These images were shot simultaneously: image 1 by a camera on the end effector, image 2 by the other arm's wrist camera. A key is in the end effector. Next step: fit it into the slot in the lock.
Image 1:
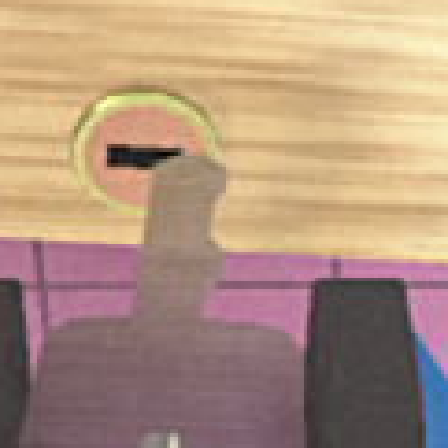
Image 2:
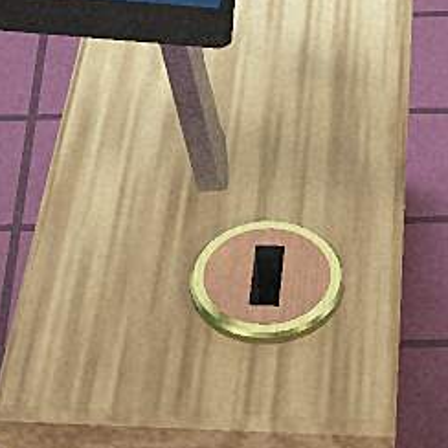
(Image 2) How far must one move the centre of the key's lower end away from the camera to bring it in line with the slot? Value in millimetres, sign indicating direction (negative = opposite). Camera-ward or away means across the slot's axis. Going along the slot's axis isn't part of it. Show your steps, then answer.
Image 2: tip at (216, 181), slot at (267, 275)
Image 1: tip at (192, 164), slot at (144, 157)
Let g be the gap along the axis, d the offset away from image 2's camera, and s the offset to the right in image 2
s ≈ -4.8 mm
In image 2 it looks 10.5 mm out along the axis: 0.66 g + 0.75 d + 0.01 s = 10.5
In image 1 it looks 5.3 mm across the axis (right is positive): 0.99 d + 0.17 s = 5.3
Solving: g = 9.0 mm, d = 6.2 mm
Final answer: -6.2
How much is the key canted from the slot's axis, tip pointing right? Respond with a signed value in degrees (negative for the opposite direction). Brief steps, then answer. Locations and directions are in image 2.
Tip at (216, 181)
10 mm back along its center line: (200, 117)
If it were straight, that would be at (211, 115)
The difference has a component of 10.5 px left
At about 9.62 px/mm, that's 10.5 / 9.62 = 1.1 mm
Its rear end leans asin(1.1 / 10) = 6° that way, so its tip points right
Final answer: 6
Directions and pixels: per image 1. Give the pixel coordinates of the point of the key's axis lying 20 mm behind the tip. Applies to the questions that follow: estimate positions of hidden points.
(182, 262)
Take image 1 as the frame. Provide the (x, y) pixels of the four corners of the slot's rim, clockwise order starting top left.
(106, 143), (183, 148), (182, 171), (105, 167)
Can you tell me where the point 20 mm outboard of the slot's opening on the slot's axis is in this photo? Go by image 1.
(136, 265)
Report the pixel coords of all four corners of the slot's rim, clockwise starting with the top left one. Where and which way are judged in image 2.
(255, 244), (284, 246), (278, 306), (248, 305)
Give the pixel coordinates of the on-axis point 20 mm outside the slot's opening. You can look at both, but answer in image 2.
(260, 146)
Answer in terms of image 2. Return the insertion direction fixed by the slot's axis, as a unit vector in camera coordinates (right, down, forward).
[-0.01, 0.67, 0.74]
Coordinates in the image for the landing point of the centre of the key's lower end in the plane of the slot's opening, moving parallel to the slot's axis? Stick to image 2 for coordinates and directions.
(221, 237)
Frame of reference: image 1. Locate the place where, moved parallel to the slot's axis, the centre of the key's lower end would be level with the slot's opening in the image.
(194, 119)
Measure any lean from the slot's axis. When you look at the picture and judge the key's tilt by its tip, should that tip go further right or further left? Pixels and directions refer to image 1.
The tip should go further left.
